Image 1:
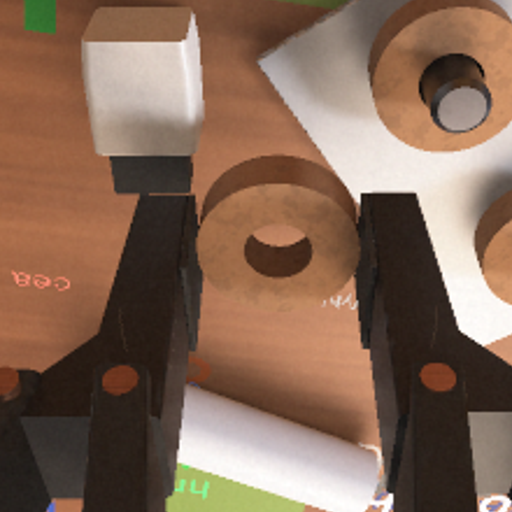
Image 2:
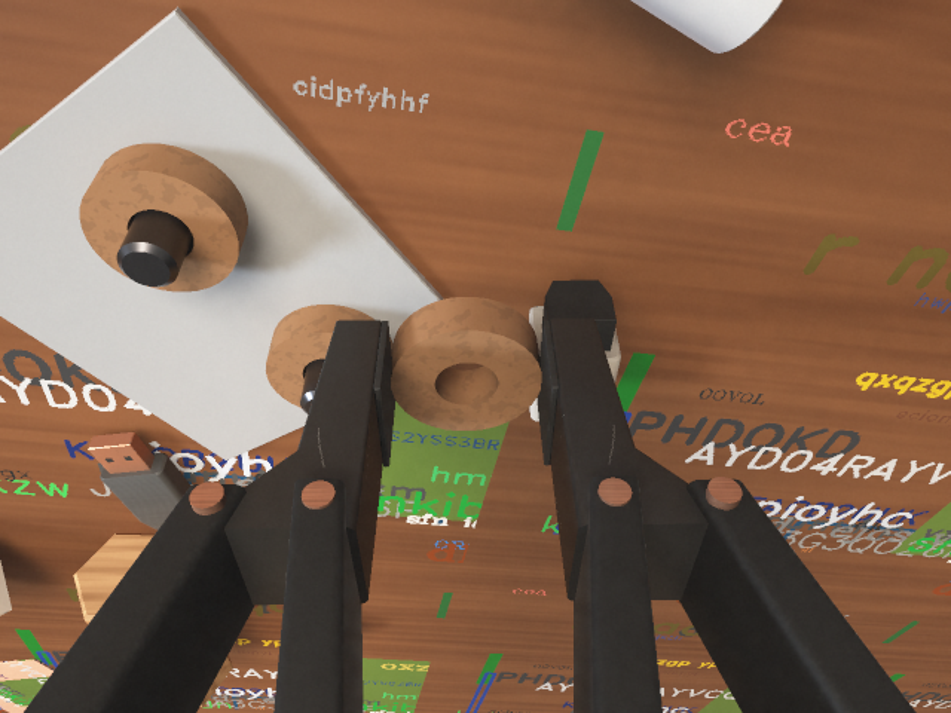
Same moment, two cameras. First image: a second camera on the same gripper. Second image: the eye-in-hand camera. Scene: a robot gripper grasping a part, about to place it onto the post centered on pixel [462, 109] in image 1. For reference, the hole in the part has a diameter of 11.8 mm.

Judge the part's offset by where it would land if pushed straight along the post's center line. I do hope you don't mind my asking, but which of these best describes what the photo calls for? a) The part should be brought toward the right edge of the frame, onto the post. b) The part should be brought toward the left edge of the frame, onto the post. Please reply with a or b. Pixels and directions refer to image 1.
a

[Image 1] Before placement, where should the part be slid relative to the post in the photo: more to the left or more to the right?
It should be slid more to the right.

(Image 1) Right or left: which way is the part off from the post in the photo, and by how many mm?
Left, 35 mm

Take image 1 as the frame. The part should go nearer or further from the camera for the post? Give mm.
Nearer, 14 mm.
